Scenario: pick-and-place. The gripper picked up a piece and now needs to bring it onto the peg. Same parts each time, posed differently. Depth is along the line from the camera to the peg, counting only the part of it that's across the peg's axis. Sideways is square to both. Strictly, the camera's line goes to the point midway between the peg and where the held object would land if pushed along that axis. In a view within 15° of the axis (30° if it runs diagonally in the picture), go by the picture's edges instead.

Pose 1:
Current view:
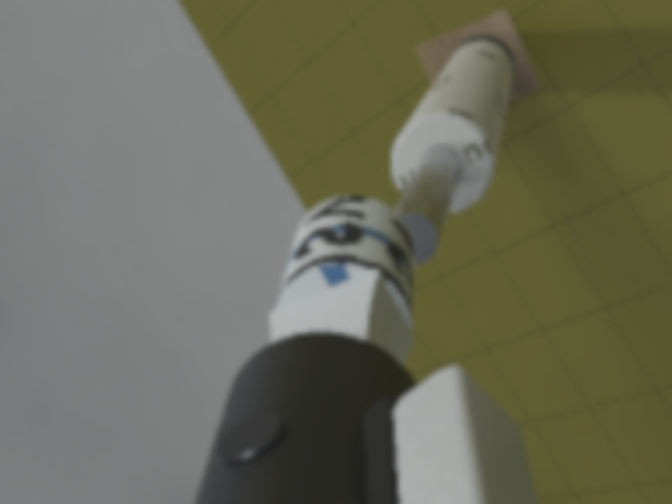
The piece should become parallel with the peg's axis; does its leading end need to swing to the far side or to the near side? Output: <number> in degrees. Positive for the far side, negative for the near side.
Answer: 6
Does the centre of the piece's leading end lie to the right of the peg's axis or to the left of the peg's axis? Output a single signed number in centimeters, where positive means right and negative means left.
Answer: -0.4
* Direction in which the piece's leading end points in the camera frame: [0.14, -0.38, 0.91]

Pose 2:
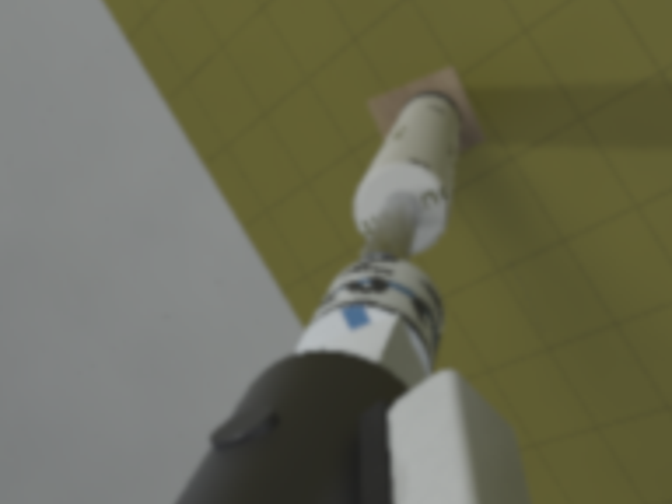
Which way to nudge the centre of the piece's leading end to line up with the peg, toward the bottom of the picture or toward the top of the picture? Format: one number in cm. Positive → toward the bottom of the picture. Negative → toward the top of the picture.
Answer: 0.1
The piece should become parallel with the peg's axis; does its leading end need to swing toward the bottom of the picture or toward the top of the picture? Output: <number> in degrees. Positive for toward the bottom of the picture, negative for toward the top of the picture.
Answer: 3
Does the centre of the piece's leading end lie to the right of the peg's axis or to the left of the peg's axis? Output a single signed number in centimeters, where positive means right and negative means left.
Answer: 0.2
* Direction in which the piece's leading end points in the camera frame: [0.23, -0.23, 0.94]

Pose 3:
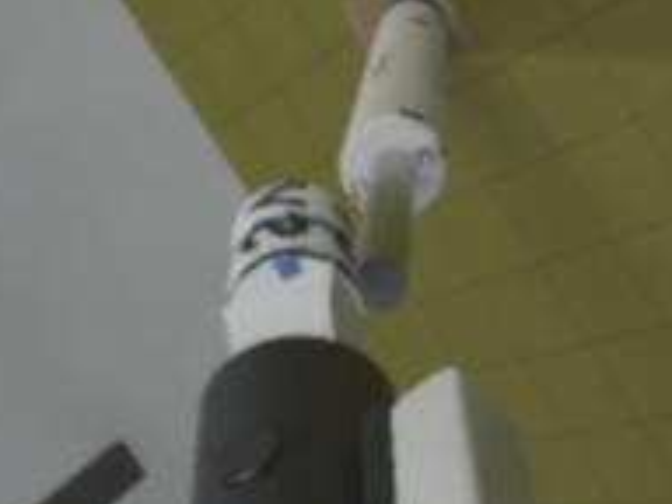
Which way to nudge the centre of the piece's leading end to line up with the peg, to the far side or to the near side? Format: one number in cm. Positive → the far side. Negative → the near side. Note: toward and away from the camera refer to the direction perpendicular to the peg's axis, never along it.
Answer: 0.3
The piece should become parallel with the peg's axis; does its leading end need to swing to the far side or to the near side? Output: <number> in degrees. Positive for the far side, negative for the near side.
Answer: 5
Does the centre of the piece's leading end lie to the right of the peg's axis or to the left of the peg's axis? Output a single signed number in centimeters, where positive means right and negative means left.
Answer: -0.8
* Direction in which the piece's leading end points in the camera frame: [0.01, -0.43, 0.90]

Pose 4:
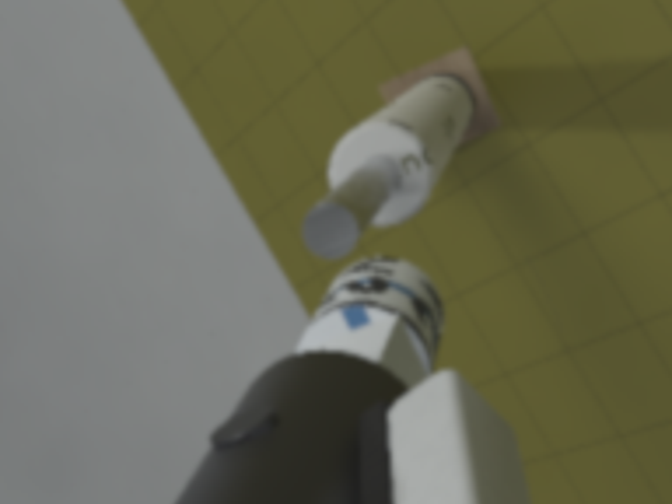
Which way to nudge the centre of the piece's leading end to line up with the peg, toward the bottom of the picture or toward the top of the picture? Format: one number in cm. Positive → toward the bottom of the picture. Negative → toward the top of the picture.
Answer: -0.7
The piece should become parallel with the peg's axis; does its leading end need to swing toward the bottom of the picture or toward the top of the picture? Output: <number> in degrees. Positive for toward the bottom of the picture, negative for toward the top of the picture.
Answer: 4
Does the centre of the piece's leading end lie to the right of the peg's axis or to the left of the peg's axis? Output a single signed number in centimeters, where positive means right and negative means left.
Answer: 0.6
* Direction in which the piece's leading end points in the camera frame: [0.23, -0.23, 0.94]
